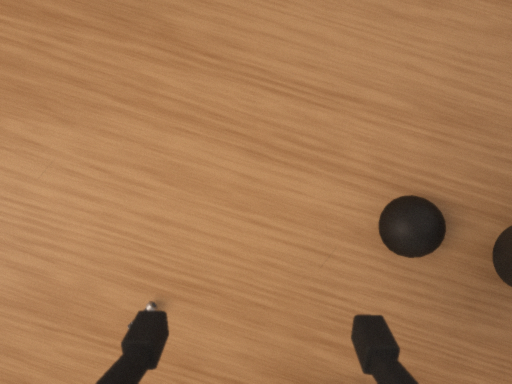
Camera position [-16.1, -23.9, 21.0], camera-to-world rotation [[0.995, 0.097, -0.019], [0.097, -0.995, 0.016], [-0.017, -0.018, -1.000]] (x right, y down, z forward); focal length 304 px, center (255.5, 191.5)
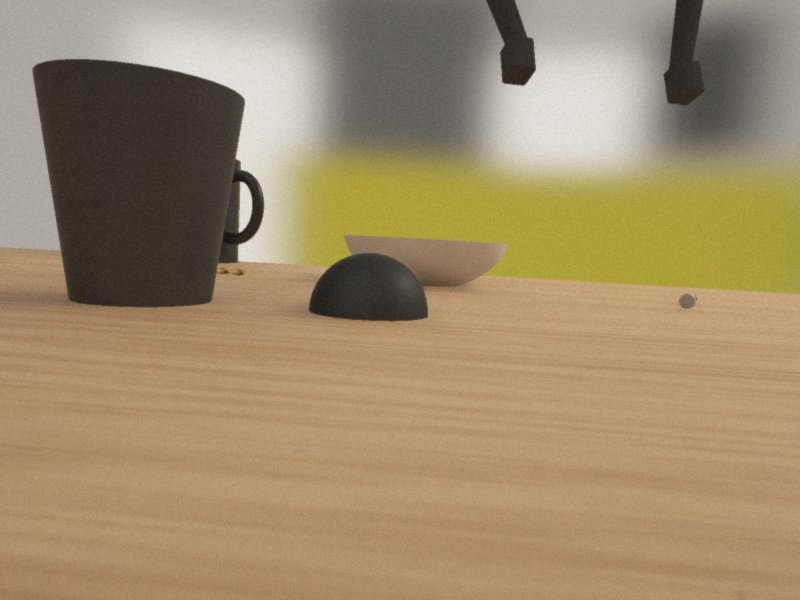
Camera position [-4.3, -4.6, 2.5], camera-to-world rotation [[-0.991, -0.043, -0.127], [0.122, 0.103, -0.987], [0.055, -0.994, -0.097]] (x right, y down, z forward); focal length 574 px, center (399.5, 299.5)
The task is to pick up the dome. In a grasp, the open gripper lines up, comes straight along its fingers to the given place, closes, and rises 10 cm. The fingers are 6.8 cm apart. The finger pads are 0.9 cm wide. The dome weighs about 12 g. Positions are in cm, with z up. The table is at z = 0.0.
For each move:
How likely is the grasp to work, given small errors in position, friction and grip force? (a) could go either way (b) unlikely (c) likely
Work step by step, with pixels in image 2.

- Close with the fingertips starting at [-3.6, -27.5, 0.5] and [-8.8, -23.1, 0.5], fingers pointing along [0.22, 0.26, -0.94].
Open fingertips: [308, 289] and [462, 307]
Their height above the table: 0.5 cm
Way in: clear.
The fingers overlap it by 1.5 cm from their tips.
Width at the pads: 3.9 cm
Once gripped, the pads press on it about 20° from head-on.
Weight: about 12 g
Center of mass: [370, 290]
The pads can hold that.
Answer: c
